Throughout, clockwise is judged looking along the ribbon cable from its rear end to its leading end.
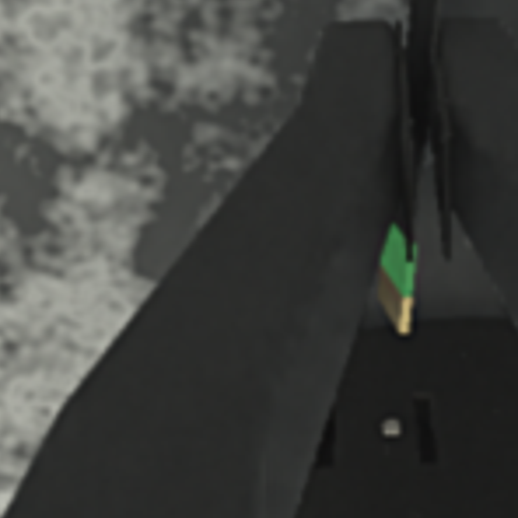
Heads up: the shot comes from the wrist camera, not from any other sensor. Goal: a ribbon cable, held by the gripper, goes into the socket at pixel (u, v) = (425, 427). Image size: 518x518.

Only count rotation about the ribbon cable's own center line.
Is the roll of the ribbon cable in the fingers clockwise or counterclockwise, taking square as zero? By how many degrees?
counterclockwise, 12.7°
